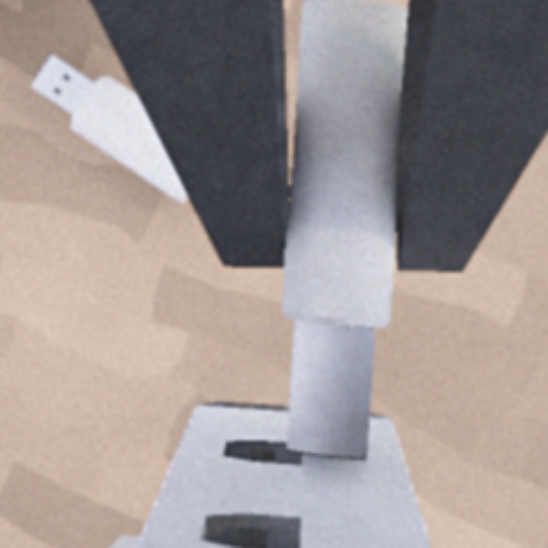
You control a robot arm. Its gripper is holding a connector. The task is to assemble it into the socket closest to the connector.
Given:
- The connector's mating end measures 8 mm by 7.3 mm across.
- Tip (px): (326, 449)
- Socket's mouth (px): (263, 451)
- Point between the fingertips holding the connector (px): (341, 229)
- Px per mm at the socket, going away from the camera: 2.8
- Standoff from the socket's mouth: 1 mm
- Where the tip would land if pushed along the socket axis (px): (326, 461)

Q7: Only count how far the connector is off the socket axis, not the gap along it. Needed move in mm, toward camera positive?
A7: -2 mm

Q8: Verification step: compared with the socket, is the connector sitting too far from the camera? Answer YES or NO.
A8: NO

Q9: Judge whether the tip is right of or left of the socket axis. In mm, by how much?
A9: 6 mm right

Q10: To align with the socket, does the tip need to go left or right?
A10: Left

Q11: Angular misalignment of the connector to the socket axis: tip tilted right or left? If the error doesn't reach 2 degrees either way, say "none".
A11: none

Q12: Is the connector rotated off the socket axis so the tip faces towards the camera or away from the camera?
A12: Towards

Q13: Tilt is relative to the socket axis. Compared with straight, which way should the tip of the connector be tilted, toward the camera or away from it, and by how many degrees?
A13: Away from the camera, 4°
